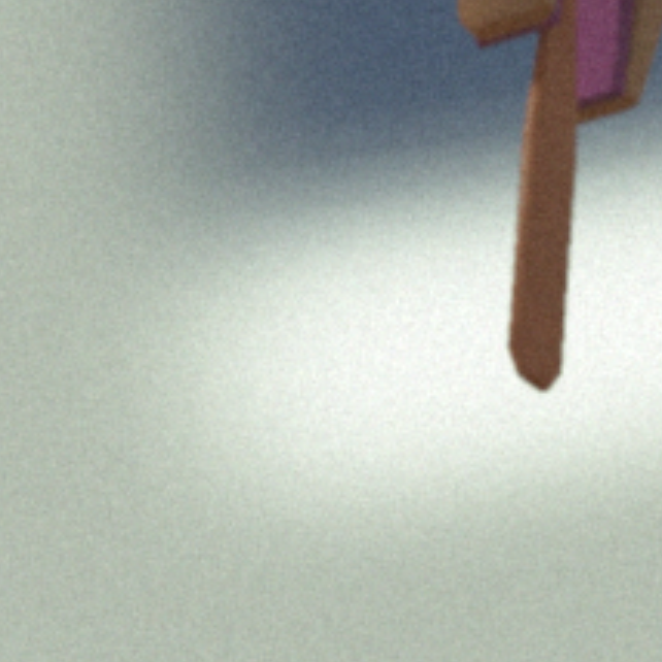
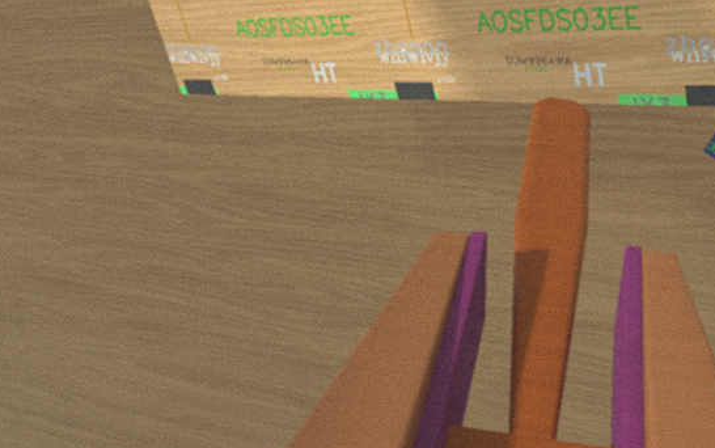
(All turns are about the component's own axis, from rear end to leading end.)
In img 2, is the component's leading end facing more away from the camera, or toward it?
away
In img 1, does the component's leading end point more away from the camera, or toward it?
toward
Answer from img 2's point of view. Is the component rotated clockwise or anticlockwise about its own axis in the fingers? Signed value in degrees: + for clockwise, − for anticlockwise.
5.9
